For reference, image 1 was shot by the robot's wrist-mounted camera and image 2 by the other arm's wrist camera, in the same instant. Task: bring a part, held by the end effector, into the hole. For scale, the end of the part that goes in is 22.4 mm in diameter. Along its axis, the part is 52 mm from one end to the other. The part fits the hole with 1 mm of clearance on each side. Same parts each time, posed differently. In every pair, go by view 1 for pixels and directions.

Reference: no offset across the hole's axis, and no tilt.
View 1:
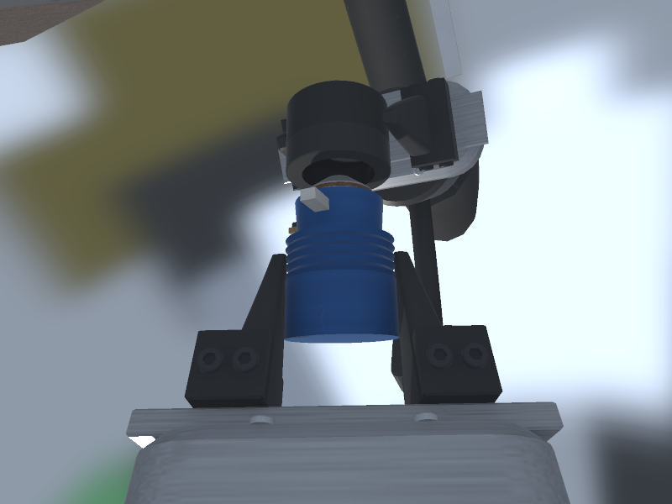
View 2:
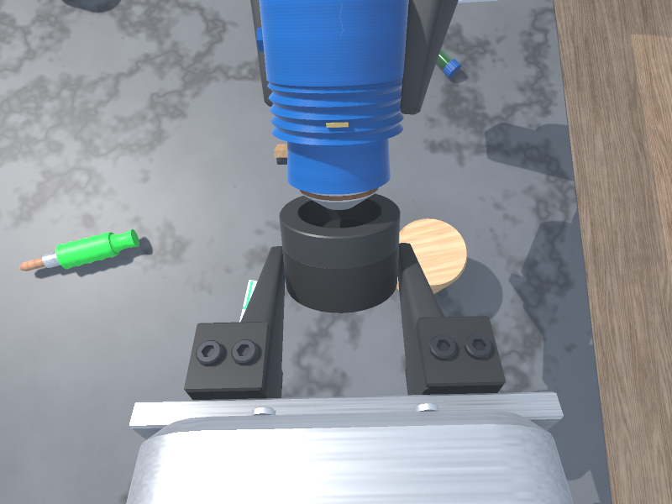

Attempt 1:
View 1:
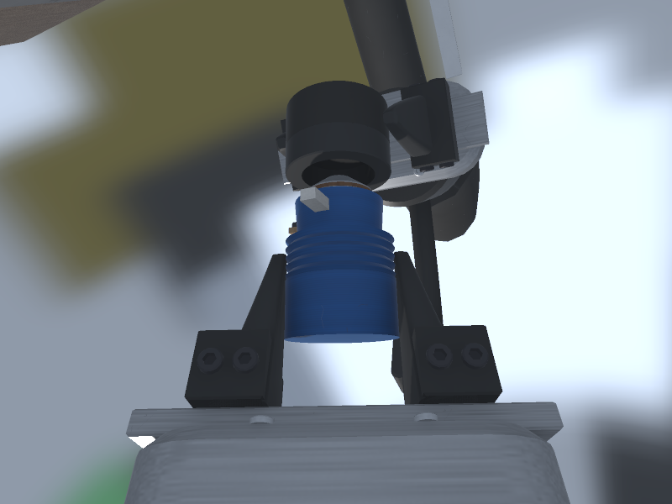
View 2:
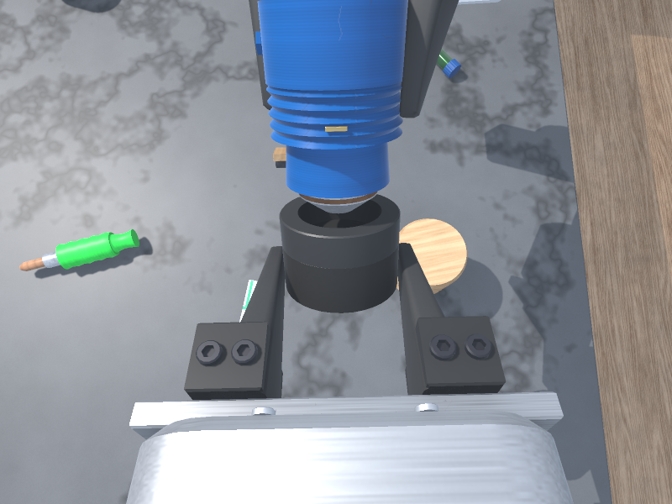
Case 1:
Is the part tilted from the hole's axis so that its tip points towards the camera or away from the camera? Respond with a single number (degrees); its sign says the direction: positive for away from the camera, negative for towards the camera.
0

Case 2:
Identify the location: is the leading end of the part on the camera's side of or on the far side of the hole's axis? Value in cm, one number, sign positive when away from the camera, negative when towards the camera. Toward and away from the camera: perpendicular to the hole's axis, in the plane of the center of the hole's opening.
0.1

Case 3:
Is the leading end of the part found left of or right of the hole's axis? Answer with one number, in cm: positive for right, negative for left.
0.0

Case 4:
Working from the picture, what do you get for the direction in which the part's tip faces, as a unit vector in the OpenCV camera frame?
[-0.02, -0.96, 0.27]

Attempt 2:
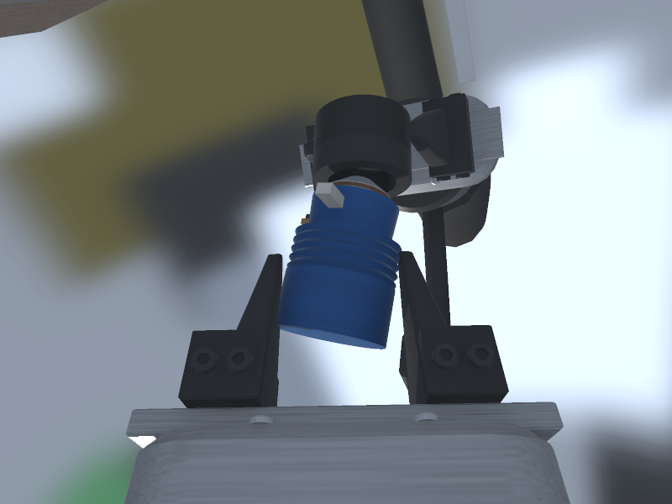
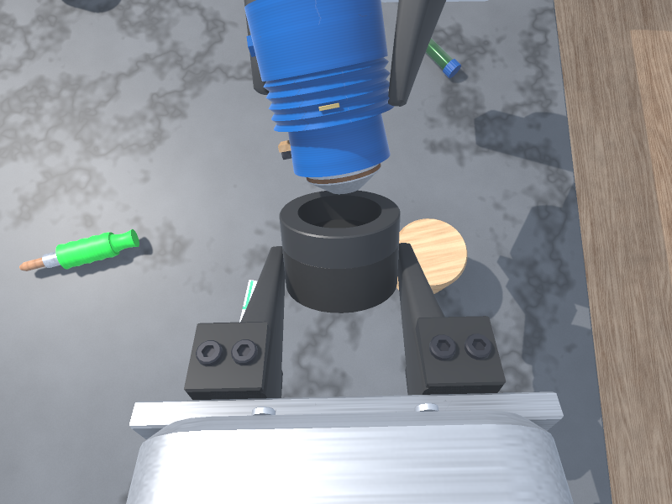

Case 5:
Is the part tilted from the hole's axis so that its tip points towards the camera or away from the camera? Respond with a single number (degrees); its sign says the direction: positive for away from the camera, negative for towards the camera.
1

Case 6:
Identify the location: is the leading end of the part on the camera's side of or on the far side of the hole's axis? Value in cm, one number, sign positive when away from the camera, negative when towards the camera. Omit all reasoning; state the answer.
-0.8

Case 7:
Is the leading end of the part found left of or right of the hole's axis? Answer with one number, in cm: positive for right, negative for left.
-0.1

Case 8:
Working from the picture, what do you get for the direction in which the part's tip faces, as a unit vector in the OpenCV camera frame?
[0.19, -0.94, 0.27]

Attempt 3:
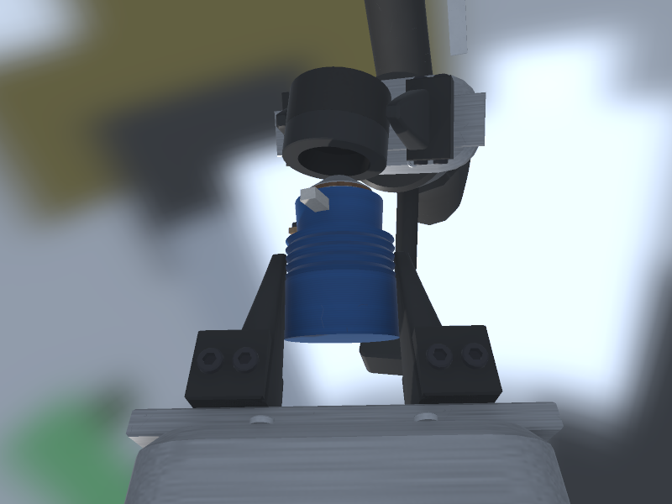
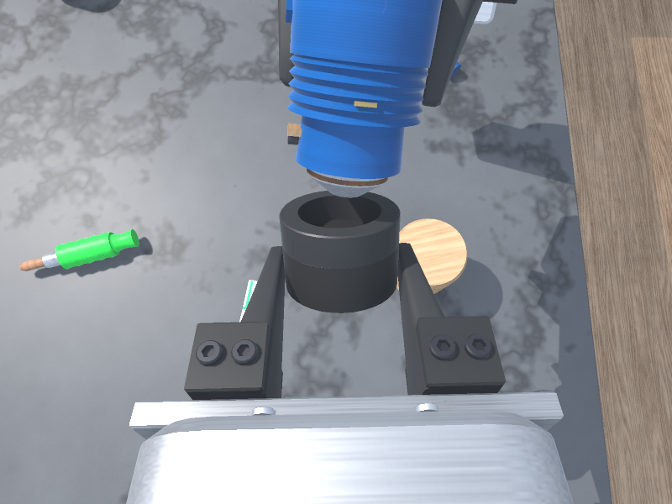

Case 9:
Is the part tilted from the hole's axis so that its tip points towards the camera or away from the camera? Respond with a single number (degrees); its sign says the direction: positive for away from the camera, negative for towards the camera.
5

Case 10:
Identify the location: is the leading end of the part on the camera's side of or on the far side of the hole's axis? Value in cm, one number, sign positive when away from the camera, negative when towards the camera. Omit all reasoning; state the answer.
0.1

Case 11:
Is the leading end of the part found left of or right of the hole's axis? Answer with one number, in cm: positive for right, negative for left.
0.2

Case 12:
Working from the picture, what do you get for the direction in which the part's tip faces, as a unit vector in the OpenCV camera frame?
[-0.02, -0.96, 0.27]

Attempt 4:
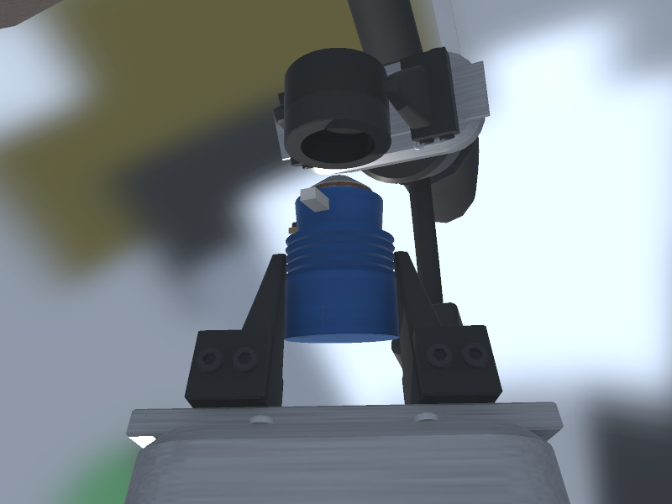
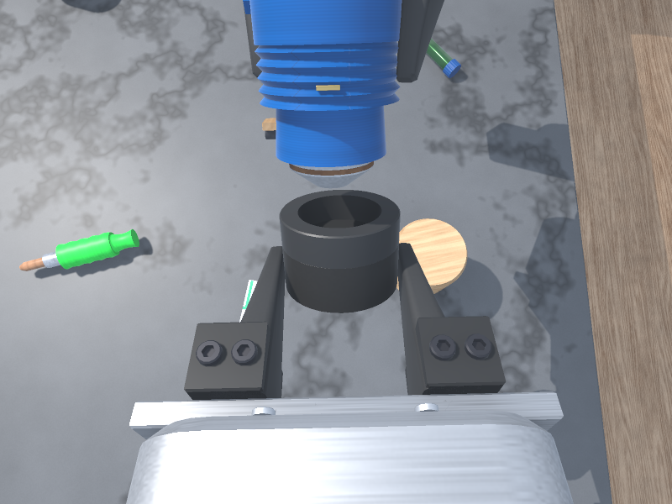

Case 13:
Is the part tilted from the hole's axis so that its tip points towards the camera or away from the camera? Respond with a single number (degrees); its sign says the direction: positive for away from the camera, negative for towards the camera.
2

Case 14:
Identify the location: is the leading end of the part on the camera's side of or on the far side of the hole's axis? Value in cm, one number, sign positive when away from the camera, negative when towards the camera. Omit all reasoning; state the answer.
0.5

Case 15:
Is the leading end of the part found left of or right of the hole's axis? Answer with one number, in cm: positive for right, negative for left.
0.0

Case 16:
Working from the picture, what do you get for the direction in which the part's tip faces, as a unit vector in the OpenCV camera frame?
[-0.02, -0.96, 0.27]
